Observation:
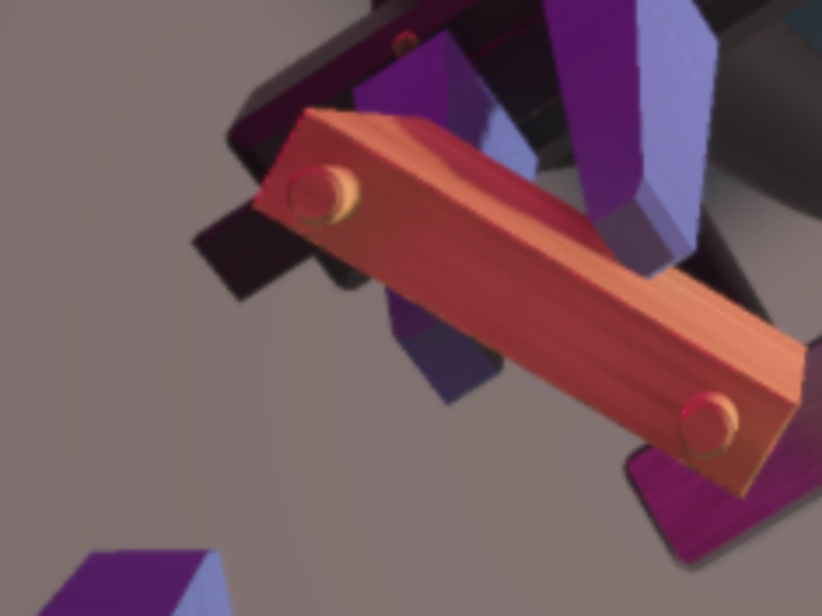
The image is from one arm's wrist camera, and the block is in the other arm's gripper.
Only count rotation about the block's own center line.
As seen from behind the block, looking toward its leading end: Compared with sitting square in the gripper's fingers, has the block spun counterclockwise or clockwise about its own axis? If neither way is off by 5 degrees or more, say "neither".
clockwise

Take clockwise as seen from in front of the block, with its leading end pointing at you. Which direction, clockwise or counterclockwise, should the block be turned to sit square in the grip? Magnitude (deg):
27 degrees clockwise

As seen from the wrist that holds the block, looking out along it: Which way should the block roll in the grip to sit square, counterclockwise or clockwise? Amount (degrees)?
27 degrees counterclockwise

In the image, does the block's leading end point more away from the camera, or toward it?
toward
